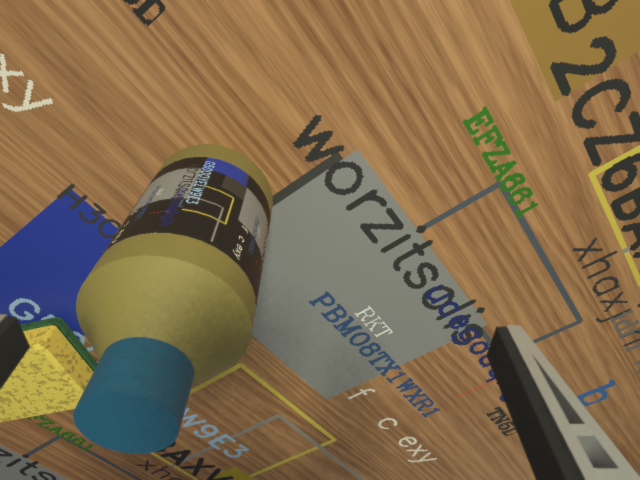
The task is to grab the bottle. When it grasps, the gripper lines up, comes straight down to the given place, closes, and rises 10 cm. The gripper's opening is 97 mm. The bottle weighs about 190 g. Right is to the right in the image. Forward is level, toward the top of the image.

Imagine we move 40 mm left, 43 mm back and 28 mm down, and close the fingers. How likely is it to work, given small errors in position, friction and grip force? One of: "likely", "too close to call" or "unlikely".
likely
